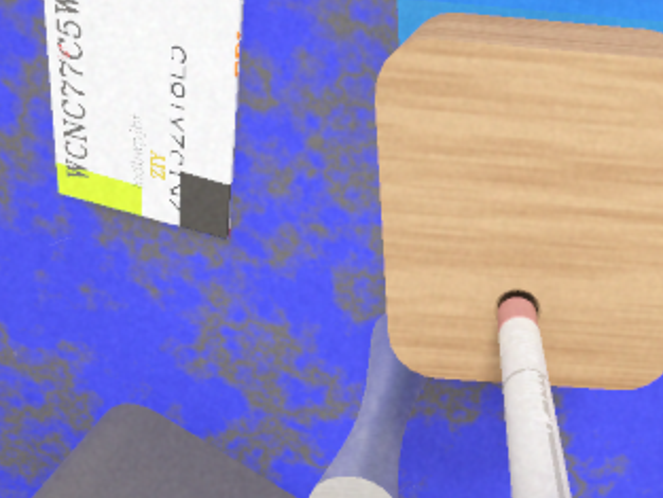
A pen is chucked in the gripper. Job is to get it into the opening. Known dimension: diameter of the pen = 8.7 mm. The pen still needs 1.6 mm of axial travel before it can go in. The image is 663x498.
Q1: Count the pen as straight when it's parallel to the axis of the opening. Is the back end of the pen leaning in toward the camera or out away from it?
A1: toward

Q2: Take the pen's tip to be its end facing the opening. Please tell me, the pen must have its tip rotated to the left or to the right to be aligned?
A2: To the right.

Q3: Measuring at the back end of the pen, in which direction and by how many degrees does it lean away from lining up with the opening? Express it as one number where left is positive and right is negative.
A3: -5°

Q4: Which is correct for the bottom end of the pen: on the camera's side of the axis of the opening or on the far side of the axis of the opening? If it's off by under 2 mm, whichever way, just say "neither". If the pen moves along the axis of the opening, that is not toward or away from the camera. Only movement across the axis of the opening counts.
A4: neither

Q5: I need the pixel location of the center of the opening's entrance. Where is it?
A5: (517, 310)

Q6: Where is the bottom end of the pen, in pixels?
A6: (516, 313)

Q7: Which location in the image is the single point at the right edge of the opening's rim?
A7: (537, 312)

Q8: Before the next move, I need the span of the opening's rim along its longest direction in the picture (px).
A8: 40

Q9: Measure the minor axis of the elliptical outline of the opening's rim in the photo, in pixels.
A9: 36

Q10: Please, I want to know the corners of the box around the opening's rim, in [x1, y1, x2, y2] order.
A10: [497, 292, 537, 328]

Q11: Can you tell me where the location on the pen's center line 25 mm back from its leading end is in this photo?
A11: (523, 366)

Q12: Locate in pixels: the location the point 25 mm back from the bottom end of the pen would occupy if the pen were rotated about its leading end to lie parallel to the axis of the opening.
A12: (511, 372)

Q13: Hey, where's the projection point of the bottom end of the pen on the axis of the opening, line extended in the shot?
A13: (517, 313)

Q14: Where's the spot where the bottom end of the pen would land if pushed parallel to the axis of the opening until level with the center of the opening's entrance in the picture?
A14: (516, 310)
